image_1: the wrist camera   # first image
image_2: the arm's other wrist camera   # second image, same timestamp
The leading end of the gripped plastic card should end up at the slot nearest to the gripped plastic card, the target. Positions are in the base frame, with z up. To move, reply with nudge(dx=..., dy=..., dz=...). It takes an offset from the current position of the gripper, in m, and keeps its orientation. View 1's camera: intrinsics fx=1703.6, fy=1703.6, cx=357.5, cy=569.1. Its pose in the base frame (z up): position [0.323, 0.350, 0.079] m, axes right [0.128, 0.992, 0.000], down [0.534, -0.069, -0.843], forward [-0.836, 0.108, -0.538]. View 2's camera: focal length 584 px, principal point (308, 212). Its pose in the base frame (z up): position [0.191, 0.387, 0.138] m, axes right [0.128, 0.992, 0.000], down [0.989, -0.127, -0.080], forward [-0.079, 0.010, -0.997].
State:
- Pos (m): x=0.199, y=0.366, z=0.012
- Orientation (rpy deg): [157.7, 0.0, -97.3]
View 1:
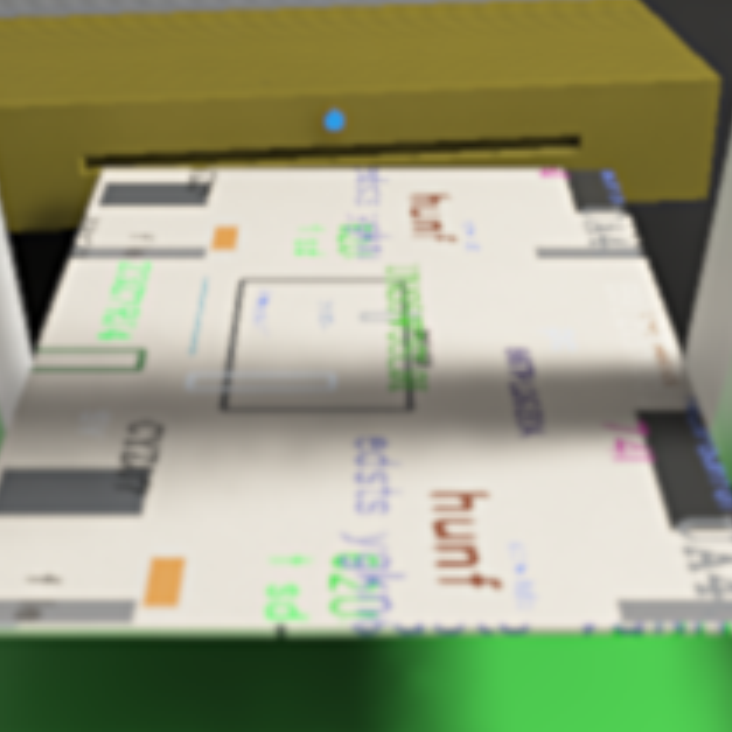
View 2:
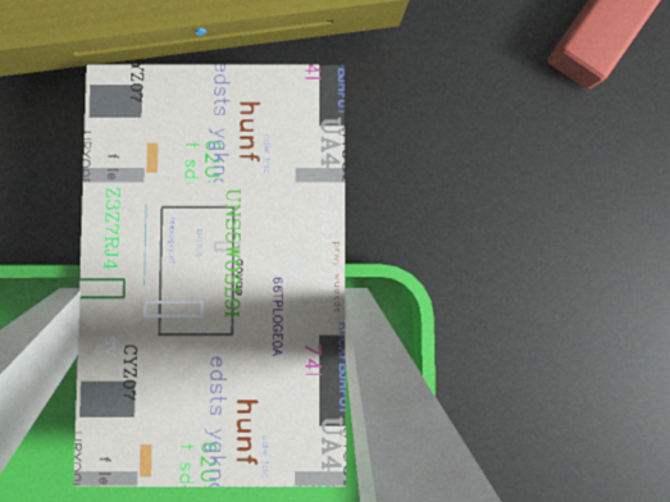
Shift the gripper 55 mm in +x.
nudge(dx=0.055, dy=0.000, dz=0.000)
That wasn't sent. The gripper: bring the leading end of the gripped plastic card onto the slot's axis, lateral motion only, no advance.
nudge(dx=0.000, dy=-0.002, dz=0.000)
